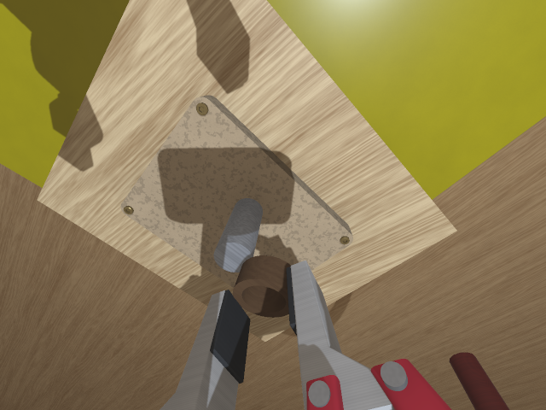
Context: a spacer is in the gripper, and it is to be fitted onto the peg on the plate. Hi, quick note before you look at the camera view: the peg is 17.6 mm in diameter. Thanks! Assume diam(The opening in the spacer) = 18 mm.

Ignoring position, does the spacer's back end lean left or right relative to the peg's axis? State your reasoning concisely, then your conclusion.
Leading end at x=269, y=275
10 mm back along its center line: x=264, y=295
If it were straight, that would be at x=267, y=293
The difference has a component of 2.0 px left
At about 2.46 px/mm, that's 2.0 / 2.46 = 0.8 mm
Its back end leans asin(0.8 / 10) = 5° that way, so its leading end points right
So: left
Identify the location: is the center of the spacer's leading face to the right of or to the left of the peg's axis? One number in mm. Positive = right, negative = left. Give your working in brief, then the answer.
Leading end at x=269, y=275, peg at x=233, y=258
Gap along the axis ≈ 4.7 mm
Pushed straight on, it lands at x=270, y=267
Its miss has a component of 38.6 px right
Scale that way ≈ 2.2 px/mm
Offset = 38.6 / 2.2 = 17.5 mm
So: 17.5
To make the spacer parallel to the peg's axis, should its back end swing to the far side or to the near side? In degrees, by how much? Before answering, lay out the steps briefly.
If it were straight, the spacer would be seen about 45° from end-on
It's seen about 53° from end-on
Its back end leans 53 - 45 = 8° to the far side, so its leading end points to the near side
So: 8° to the near side
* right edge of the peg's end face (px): x=252, y=261
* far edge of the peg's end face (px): x=230, y=271
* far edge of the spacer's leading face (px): x=264, y=291
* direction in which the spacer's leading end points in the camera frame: [0.18, -0.59, 0.79]
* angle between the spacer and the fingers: 15°
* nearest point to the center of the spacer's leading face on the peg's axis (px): x=230, y=265
